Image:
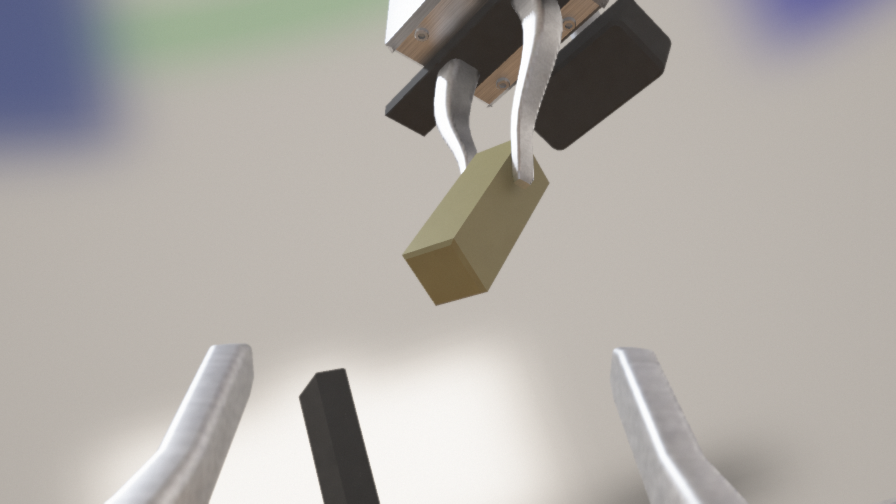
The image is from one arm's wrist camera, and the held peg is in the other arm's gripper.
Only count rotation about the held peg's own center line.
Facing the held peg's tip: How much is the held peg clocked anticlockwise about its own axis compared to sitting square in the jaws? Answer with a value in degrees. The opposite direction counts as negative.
-16
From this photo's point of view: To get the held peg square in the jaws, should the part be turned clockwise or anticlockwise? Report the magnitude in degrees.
Anticlockwise, 16 degrees
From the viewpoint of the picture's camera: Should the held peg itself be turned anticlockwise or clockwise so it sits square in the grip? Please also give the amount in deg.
Anticlockwise, 16 degrees
